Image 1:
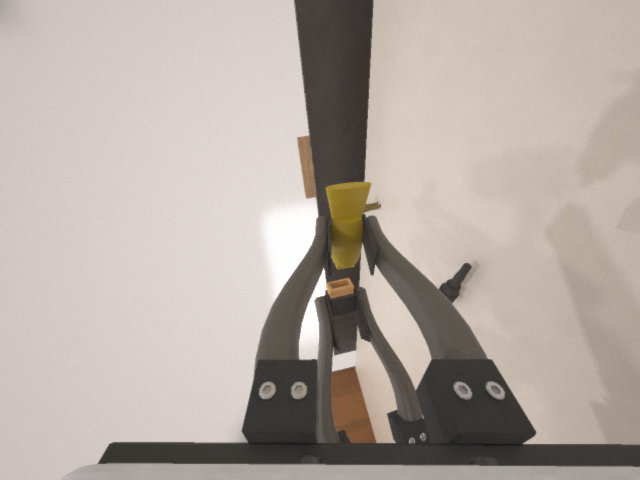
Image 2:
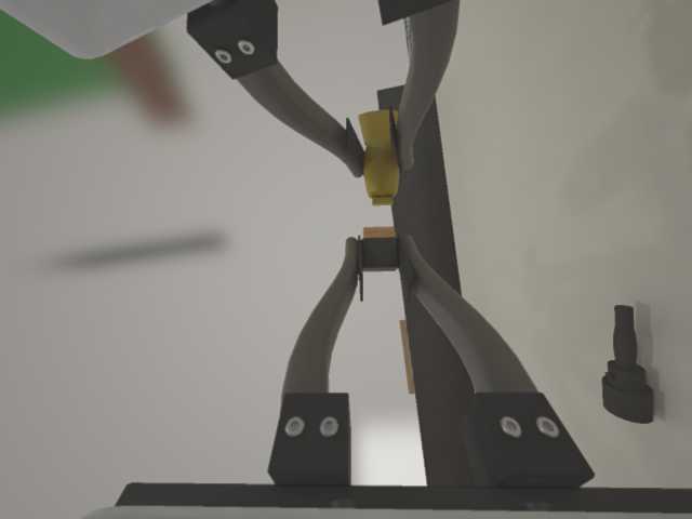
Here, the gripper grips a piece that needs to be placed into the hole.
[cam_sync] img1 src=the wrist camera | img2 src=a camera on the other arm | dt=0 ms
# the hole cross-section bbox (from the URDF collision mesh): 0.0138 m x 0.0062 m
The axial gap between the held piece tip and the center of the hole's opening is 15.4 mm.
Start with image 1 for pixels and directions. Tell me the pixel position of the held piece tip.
(344, 266)

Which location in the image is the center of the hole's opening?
(339, 284)

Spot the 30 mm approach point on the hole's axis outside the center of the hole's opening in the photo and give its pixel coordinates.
(339, 247)

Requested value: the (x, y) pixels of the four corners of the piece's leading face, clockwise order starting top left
(335, 265), (351, 262), (353, 266), (337, 269)

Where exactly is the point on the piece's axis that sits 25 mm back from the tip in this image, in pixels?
(346, 235)

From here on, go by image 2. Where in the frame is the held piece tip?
(382, 204)

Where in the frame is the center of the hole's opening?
(377, 229)

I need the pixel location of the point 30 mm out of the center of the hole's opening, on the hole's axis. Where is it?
(375, 183)

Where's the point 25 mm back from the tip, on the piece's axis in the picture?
(380, 164)

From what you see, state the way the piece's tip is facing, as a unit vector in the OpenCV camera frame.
[0.02, 0.99, -0.12]

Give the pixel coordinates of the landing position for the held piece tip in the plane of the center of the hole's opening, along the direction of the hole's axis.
(383, 228)

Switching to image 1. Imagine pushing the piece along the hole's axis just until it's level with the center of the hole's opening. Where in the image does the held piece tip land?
(344, 284)

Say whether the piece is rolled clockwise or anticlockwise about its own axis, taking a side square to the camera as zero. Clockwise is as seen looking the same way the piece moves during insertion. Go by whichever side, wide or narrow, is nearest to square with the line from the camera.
Anticlockwise

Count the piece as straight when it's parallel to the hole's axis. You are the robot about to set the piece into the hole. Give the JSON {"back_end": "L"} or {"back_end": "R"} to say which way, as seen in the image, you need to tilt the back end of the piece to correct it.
{"back_end": "L"}

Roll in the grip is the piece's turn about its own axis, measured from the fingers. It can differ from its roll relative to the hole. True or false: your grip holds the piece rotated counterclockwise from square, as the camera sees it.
True

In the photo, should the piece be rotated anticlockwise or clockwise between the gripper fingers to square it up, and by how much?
It should be rotated 14° clockwise between the fingers.

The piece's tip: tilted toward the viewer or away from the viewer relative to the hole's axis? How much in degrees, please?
Away, 7°

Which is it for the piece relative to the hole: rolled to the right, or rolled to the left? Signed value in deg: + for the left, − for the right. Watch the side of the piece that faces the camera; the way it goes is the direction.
+2

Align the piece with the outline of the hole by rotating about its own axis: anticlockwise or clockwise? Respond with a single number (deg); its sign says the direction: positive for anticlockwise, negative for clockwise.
+2
